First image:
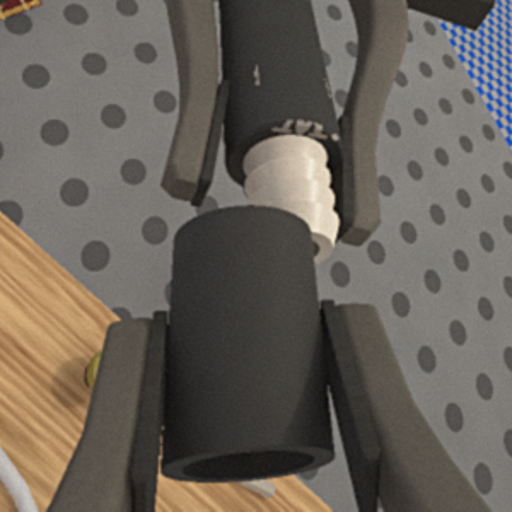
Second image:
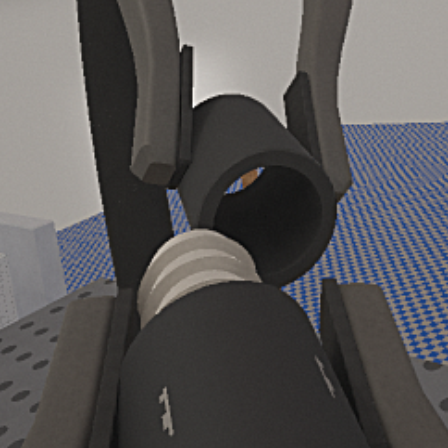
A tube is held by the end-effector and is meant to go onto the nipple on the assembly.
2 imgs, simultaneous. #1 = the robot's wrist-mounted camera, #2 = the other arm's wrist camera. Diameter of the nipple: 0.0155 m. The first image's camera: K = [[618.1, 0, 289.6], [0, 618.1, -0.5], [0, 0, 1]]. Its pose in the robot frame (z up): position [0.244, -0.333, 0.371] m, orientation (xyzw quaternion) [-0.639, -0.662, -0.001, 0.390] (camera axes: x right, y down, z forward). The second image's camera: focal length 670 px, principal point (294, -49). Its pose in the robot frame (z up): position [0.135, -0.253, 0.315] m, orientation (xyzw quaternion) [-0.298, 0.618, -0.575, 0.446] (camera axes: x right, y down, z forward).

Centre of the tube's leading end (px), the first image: (243, 237)
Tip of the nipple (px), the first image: (296, 251)
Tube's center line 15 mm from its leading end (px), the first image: (245, 346)
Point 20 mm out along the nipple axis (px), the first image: (313, 388)
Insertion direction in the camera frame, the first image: [-0.11, -0.63, 0.77]
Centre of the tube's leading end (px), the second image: (269, 221)
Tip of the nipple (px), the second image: (193, 271)
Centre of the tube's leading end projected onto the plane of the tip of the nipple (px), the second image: (271, 226)
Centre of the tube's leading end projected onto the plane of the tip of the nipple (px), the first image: (242, 228)
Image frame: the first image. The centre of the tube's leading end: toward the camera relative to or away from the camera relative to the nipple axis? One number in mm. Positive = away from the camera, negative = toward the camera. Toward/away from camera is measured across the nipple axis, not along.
-8.6
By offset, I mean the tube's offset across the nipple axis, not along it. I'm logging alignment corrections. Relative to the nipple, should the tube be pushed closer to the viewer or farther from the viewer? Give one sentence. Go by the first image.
It should be pushed farther from the viewer.
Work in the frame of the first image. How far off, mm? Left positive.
8.1 mm
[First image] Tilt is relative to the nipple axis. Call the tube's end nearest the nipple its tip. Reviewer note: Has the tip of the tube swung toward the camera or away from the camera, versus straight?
The tip has swung 5° toward the camera.
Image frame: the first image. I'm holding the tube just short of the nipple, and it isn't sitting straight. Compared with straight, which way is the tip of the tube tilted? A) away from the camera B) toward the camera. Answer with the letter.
B
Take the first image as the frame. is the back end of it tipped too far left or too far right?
left
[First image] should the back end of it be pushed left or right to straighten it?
right
